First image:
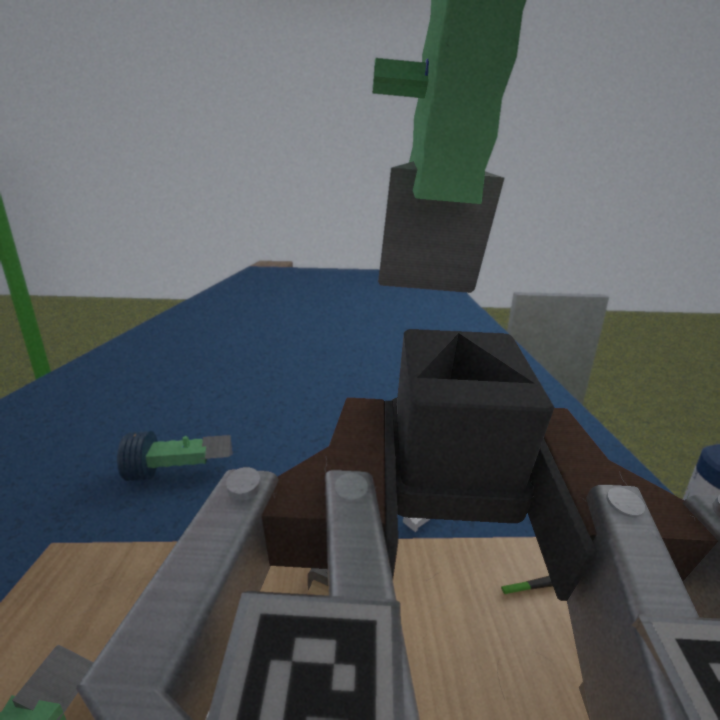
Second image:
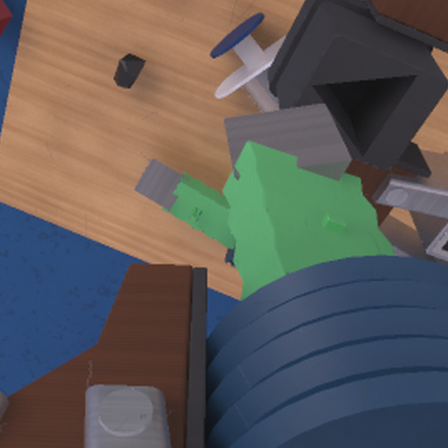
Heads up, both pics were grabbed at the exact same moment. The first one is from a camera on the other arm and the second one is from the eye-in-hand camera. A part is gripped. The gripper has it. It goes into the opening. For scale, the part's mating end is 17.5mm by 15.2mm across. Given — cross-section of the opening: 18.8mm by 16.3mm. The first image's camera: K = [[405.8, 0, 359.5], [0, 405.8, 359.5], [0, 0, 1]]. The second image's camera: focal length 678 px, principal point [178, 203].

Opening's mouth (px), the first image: [469, 362]
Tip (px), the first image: [423, 278]
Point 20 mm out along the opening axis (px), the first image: [493, 245]
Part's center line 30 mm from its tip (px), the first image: [457, 89]
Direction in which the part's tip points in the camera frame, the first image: [-0.08, 0.81, 0.58]
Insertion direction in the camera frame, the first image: [-0.03, 0.85, 0.52]
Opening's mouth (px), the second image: [363, 107]
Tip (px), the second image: [275, 135]
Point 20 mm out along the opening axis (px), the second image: [384, 163]
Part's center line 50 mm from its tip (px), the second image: [340, 340]
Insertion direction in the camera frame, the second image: [0.05, -0.57, 0.82]
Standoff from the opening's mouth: 0.0092 m
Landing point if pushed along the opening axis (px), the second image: [272, 111]
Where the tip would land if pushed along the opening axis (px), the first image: [417, 321]

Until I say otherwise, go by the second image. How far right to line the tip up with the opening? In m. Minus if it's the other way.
+0.0163

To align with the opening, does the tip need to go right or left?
Right

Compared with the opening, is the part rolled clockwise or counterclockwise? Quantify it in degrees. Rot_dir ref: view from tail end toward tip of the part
Counterclockwise, 1°

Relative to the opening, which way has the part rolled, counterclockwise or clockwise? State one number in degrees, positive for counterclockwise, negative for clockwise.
+1

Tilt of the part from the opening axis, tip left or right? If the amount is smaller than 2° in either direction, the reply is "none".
Left

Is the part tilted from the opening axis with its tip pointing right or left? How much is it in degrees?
Left, 5°

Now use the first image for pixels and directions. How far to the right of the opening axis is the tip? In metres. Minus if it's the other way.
-0.0104

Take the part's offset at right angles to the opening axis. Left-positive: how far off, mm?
10.4 mm
